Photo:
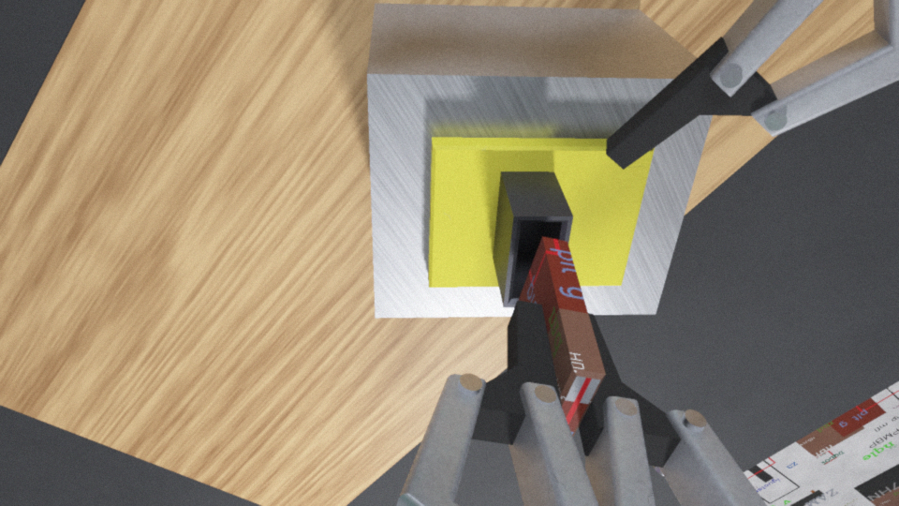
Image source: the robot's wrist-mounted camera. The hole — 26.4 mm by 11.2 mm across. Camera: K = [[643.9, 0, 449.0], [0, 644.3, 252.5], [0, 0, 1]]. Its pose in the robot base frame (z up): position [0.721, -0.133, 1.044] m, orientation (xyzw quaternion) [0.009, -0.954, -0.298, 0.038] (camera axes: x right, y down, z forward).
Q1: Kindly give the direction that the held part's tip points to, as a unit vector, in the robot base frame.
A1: [-0.06, 0.00, -1.00]
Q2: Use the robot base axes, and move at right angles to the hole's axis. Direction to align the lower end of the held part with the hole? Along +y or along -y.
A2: +y
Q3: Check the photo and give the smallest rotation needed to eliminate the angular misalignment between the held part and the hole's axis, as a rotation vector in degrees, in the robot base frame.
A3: [0, -3, 0]
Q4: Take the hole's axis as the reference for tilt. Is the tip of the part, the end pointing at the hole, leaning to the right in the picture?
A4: Yes
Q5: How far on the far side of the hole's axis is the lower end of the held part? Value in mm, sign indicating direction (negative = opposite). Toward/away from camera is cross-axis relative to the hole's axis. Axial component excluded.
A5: -1.9
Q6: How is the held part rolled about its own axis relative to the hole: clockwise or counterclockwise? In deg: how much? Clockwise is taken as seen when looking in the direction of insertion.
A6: 11° clockwise
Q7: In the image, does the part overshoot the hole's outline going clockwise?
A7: Yes.
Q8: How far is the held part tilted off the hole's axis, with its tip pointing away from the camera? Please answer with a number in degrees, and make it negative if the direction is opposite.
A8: 1
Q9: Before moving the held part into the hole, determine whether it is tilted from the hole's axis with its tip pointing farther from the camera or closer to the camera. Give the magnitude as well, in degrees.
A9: 1° farther
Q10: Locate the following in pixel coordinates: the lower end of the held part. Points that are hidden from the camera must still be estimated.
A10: [541, 270]
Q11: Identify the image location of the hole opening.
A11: [536, 264]
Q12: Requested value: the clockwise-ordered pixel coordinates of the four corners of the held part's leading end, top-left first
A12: [544, 238], [562, 241], [539, 300], [521, 297]
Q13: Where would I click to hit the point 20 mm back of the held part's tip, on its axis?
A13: [551, 318]
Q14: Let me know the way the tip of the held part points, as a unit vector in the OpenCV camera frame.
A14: [-0.01, -0.57, 0.82]
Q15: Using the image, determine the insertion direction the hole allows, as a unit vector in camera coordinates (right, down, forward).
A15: [-0.07, -0.57, 0.82]
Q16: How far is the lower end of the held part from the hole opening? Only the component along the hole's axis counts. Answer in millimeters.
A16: 5.8 mm
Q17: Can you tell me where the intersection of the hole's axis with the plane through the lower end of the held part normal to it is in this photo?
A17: [540, 276]
